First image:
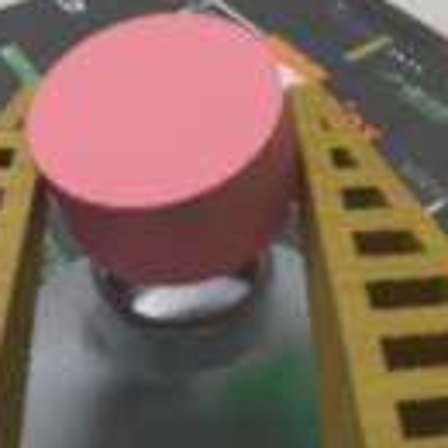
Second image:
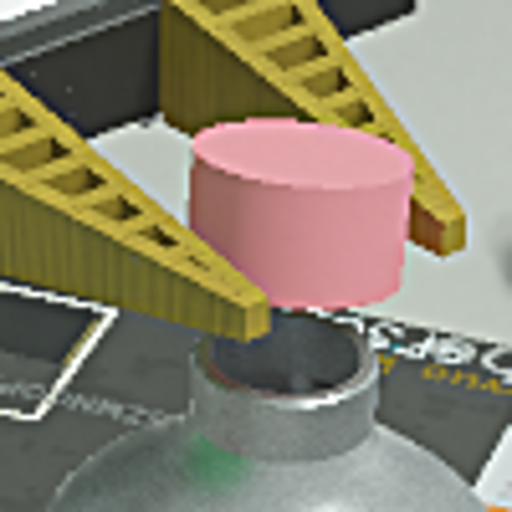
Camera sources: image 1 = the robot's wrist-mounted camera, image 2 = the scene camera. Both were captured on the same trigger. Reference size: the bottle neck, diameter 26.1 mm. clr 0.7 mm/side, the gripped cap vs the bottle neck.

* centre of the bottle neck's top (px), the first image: (181, 259)
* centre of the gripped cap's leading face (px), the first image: (181, 188)
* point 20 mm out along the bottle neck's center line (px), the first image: (174, 154)
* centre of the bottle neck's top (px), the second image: (286, 354)
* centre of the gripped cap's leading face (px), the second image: (292, 274)
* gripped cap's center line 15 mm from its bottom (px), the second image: (301, 168)
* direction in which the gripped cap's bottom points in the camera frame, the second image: [-0.10, 0.87, 0.49]
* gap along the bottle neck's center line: 13.2 mm
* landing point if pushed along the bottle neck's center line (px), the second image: (286, 357)
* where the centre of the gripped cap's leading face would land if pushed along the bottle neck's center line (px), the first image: (185, 255)

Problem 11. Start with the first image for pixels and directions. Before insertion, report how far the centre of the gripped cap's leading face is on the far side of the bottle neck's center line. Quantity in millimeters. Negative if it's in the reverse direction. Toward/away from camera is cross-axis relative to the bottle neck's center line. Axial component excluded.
0.7

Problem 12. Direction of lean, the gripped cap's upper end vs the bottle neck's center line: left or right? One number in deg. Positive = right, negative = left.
-9.0

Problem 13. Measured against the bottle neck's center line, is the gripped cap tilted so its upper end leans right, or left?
left

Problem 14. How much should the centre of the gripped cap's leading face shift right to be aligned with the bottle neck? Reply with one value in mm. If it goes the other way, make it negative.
-0.6

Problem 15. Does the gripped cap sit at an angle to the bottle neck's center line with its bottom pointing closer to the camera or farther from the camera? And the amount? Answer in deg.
farther, 7.4 degrees

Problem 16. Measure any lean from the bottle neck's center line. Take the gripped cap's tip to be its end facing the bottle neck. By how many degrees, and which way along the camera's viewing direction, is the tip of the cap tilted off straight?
7.4° away from the camera
